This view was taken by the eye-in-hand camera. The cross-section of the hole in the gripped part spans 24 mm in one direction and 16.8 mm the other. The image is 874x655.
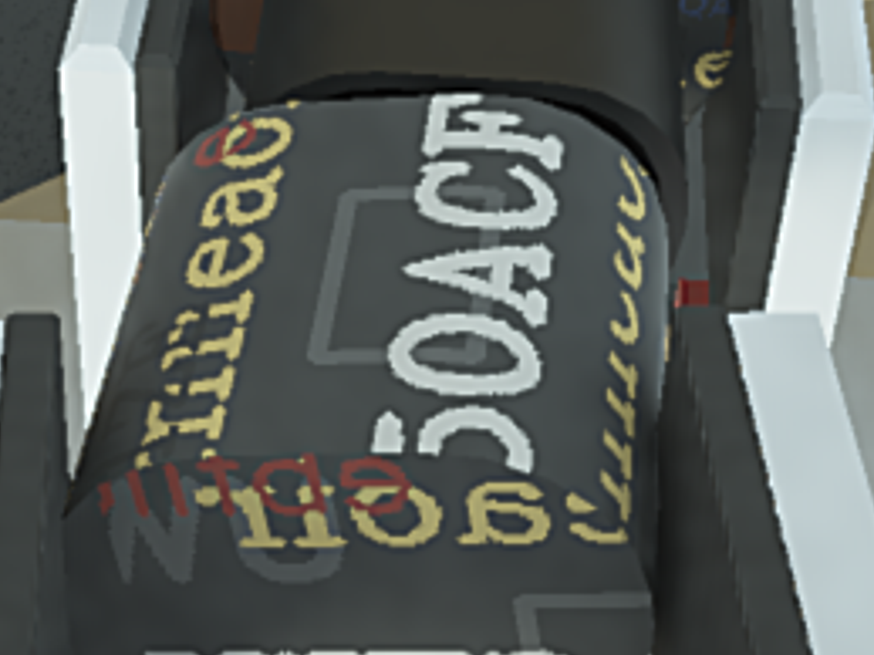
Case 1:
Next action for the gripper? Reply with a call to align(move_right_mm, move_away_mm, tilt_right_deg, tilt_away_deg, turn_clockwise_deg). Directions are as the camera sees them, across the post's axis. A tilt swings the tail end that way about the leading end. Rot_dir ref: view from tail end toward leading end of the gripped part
align(2.4, -0.4, 3, 0, 10)
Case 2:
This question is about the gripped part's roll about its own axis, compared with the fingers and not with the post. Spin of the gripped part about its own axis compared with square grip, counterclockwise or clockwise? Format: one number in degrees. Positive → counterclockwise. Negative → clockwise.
+10
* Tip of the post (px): (458,204)
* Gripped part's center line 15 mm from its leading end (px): (373,454)
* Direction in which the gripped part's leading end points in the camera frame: [0.13, -0.61, 0.78]
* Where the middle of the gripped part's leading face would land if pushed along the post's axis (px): (412,207)
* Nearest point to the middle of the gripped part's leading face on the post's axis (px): (455,241)
